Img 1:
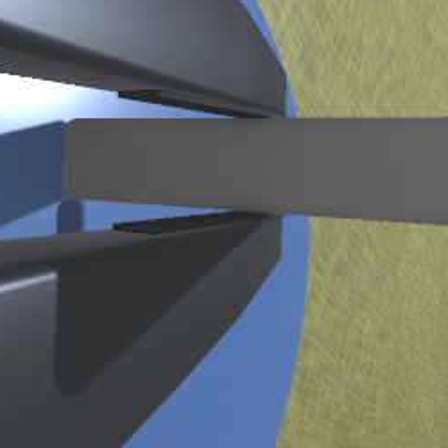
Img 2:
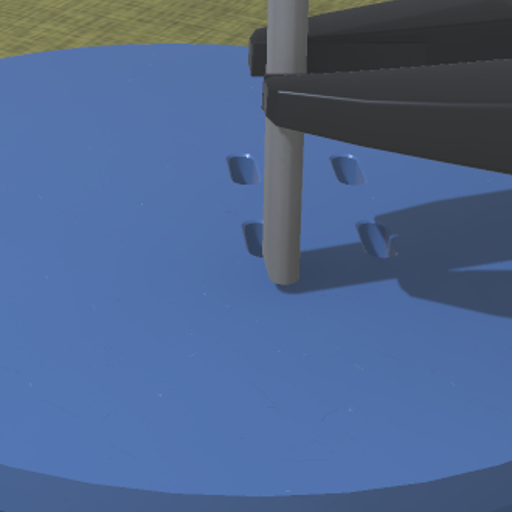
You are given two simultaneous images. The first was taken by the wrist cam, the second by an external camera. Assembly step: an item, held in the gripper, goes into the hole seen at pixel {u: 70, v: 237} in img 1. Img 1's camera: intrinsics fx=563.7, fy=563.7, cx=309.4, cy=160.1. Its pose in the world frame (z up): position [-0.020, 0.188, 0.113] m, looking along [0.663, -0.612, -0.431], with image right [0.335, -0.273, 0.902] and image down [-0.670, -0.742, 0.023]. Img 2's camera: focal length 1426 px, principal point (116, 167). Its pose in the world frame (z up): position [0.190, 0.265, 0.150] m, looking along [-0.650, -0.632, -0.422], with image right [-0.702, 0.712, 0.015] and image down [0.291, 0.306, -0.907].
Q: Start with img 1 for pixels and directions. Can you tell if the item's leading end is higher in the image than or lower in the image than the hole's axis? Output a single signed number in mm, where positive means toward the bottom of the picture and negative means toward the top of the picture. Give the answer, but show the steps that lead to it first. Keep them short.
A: Tip at (75, 158), hole at (70, 237)
Gap along the axis ≈ 1.9 mm
Pushed straight in, it lands at (66, 158)
Its miss has a component of 78.8 px toward the top of the picture
Scale that way ≈ 6.23 px/mm
Offset = 78.8 / 6.23 = 12.6 mm
Answer: -12.6
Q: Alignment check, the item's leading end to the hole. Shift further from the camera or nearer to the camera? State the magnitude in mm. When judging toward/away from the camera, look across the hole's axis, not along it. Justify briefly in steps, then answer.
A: Img 1: tip at (75, 158), hole at (70, 237)
Img 2: tip at (280, 264), hole at (261, 238)
Let g be the gap along the axis, d the offset away from img 1's camera, and s the offset downward in img 1
s ≈ -12.7 mm
In img 1 it looks -1.5 mm out along the axis: 0.67 g + 0.74 d + 0.07 s = -1.5
In img 2 it looks -4.0 mm out along the axis: 0.89 g - 0.03 d + 0.46 s = -4.0
Solving: g = 2.0 mm, d = -2.6 mm
Answer: Further, 2.6 mm
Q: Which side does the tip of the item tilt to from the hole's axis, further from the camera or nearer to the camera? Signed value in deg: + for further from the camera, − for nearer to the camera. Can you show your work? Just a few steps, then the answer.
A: Tip at (75, 158)
50 mm back along its center line: (378, 169)
If it were straight, that would be at (374, 168)
The difference has a component of 5.3 px further from the camera
At about 2.76 px/mm, that's 5.3 / 2.76 = 1.9 mm
Its rear end leans asin(1.9 / 50) = 2° that way, so its tip points nearer to the camera
Answer: -2
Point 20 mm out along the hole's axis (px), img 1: (168, 249)
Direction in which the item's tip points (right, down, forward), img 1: [-0.92, -0.03, 0.40]
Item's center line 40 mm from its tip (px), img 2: (287, 28)
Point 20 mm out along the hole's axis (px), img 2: (268, 129)
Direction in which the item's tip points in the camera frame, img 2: [0.02, 0.91, 0.42]
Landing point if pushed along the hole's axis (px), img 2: (279, 275)
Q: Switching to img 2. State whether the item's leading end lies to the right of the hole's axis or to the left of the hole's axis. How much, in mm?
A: Right, 3.4 mm
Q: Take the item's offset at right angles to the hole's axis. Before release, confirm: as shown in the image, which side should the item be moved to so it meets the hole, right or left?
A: Left
